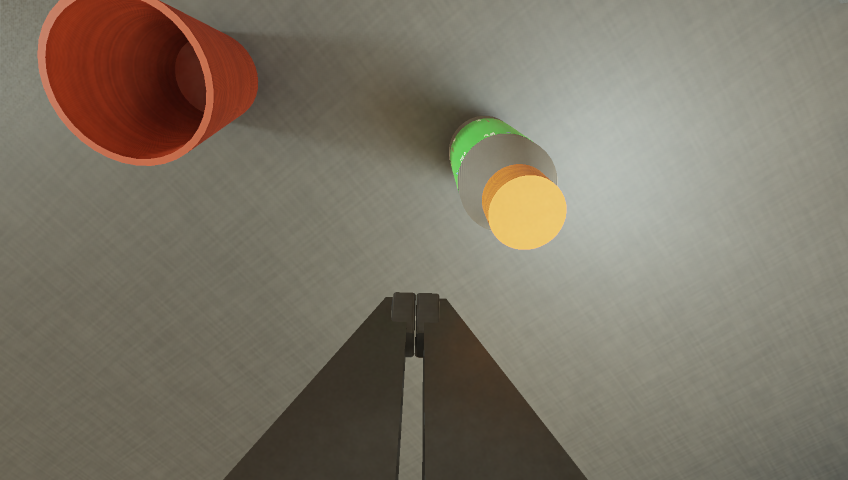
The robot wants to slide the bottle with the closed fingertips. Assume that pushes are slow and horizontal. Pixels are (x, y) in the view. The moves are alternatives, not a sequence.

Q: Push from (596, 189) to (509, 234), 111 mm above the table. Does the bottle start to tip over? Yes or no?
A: Yes

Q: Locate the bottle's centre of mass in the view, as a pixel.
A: (496, 170)

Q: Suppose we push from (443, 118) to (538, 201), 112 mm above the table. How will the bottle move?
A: It starts to tip over.
